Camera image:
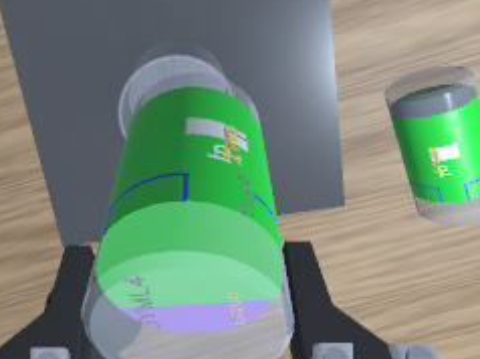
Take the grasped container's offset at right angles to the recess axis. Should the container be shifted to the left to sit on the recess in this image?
Yes
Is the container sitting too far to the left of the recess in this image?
No
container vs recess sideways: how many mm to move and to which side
6 mm, left
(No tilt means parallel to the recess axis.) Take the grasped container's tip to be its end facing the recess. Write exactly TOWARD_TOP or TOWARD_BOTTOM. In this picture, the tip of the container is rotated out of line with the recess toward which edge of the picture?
TOWARD_TOP
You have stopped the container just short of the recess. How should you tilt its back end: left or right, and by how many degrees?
Right, 3°
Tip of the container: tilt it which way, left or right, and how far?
3° to the left
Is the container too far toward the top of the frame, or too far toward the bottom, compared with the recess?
Too far toward the top
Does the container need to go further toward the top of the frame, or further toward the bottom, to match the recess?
Further toward the bottom
